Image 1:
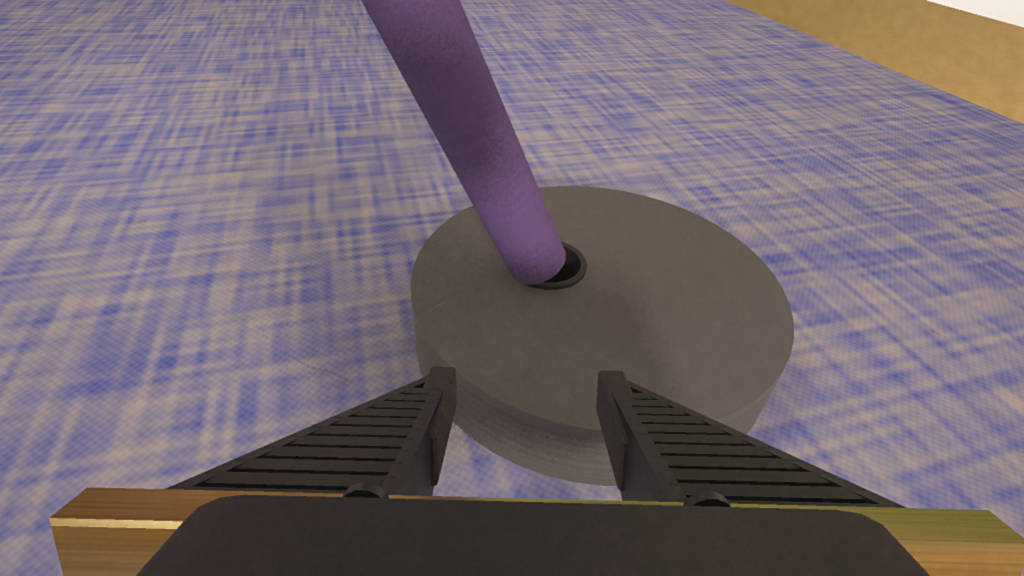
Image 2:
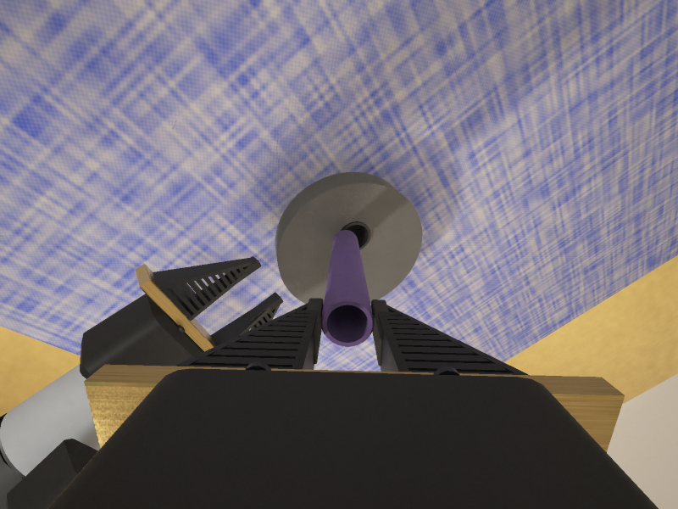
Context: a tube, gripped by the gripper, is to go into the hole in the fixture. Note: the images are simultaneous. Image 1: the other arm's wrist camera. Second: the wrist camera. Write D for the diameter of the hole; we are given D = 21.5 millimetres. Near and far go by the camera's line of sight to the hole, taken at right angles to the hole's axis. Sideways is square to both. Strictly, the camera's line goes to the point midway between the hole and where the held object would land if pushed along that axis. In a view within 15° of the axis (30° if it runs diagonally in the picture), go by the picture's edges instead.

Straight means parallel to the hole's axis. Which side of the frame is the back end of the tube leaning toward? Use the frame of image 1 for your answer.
Left

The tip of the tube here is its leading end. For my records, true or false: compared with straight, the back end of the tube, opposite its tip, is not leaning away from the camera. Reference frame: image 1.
True

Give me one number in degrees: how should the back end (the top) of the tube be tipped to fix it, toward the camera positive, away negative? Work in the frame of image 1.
-11°

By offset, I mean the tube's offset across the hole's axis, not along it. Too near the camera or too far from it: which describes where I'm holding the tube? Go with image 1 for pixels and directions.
Too near the camera.

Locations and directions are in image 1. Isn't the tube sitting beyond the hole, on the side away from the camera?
No

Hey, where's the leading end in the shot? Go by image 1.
(537, 261)

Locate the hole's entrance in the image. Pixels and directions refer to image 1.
(547, 261)

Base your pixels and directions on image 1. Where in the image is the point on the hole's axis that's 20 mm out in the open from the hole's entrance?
(553, 207)

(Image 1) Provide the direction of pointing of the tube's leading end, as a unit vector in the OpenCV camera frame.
[0.35, 0.63, 0.70]

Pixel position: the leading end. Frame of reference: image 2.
(345, 241)

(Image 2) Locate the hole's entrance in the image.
(354, 237)

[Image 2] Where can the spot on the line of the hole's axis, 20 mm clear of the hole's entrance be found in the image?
(363, 252)

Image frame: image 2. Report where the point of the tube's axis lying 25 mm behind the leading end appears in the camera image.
(345, 250)

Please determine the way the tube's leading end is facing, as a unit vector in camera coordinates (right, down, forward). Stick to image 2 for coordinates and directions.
[0.02, -0.27, 0.96]

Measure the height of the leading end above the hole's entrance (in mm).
6

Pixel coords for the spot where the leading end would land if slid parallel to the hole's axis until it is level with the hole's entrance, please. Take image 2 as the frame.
(343, 238)

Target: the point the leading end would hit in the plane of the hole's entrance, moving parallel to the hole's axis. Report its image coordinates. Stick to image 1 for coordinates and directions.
(536, 276)

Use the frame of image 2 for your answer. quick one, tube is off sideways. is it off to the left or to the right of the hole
to the left

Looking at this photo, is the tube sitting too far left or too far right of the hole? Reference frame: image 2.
It's sitting too far left.
